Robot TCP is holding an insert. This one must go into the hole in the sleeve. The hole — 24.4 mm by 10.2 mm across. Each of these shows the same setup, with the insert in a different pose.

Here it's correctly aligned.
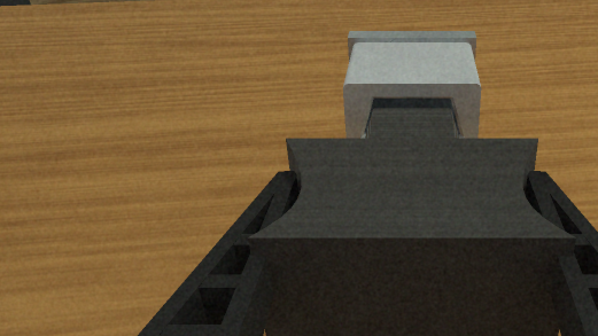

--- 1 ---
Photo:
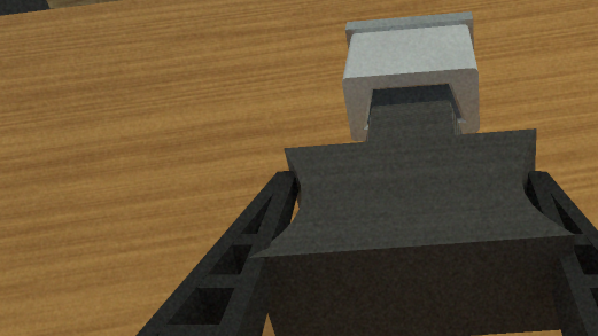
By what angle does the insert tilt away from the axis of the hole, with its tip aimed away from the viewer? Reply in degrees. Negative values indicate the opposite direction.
0
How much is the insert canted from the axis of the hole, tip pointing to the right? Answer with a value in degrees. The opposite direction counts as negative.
0
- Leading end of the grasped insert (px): (412, 120)
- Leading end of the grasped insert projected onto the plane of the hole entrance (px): (412, 105)
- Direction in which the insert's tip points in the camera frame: [-0.01, -0.55, 0.83]

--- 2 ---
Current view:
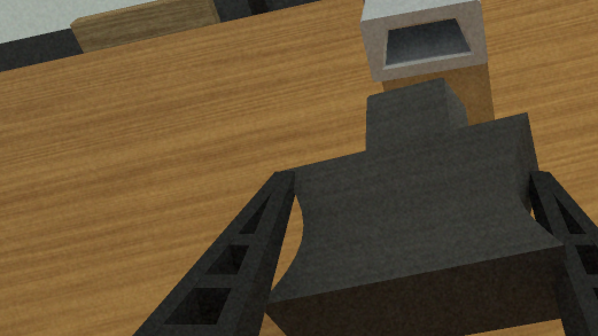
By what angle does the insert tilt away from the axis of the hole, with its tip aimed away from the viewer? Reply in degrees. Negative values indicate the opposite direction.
-13
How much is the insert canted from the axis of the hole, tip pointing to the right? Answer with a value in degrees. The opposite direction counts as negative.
-2
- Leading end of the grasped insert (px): (410, 101)
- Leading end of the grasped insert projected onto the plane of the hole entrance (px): (411, 54)
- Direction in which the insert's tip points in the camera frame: [-0.04, -0.69, 0.72]

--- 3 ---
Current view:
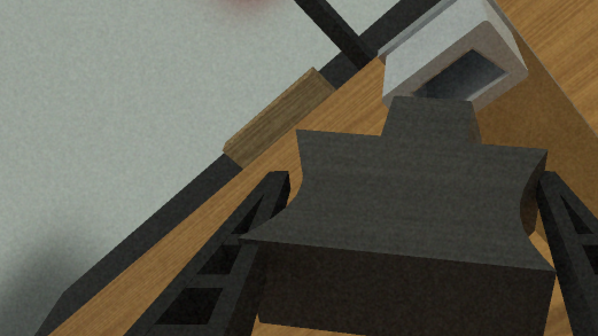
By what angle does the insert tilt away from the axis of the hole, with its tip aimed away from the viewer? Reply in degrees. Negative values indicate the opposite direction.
-5
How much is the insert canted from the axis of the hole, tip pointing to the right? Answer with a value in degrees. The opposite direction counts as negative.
9
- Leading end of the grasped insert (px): (432, 114)
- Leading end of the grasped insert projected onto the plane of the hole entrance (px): (431, 98)
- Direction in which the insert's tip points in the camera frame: [0.14, -0.59, 0.79]

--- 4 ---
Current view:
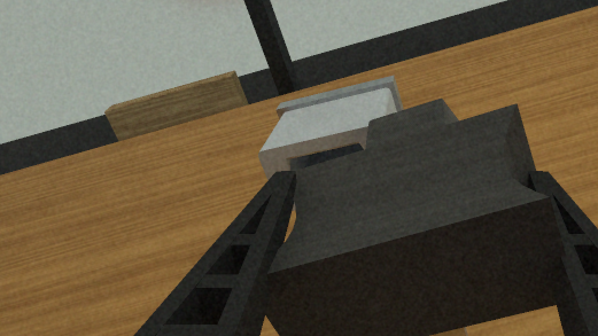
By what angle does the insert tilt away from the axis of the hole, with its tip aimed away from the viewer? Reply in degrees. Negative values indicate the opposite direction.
-6
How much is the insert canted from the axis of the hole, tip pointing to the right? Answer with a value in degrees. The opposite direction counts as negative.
-3
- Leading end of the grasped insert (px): (412, 125)
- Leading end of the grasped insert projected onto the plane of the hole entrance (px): (412, 121)
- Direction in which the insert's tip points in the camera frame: [0.00, -0.51, 0.86]

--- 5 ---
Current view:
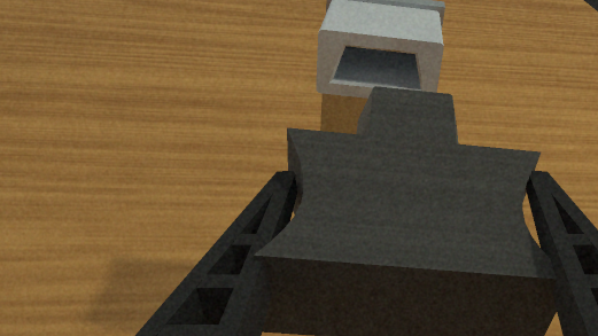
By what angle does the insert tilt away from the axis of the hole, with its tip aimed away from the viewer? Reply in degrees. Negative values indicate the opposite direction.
-11
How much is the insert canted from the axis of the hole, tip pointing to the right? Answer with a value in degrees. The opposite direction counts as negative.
-1
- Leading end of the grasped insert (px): (410, 106)
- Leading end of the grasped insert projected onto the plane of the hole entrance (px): (410, 68)
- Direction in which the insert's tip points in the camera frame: [0.00, -0.66, 0.75]

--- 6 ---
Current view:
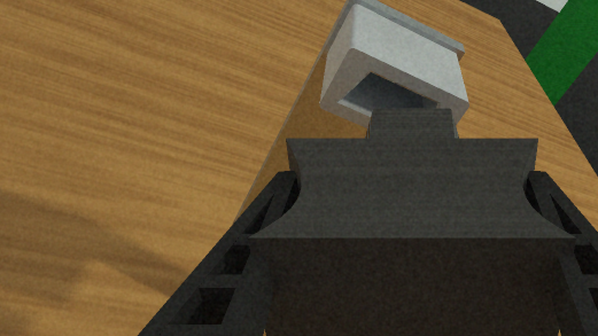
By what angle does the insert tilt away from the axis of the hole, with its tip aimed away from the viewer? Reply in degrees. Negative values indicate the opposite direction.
4
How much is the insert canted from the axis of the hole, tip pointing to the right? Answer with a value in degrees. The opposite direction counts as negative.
3
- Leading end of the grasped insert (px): (412, 125)
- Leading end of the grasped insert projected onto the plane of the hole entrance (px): (410, 112)
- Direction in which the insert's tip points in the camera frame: [0.00, -0.51, 0.86]

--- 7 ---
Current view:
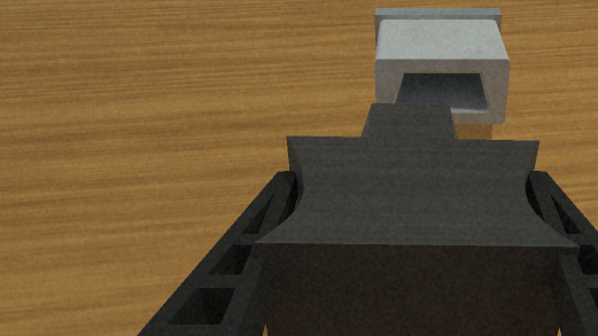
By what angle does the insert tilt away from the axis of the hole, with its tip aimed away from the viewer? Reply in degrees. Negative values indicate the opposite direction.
-1
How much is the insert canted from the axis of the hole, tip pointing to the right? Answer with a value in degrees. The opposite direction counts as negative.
-1
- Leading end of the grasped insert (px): (409, 121)
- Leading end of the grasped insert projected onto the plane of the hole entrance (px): (409, 102)
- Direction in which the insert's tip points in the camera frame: [-0.02, -0.54, 0.84]
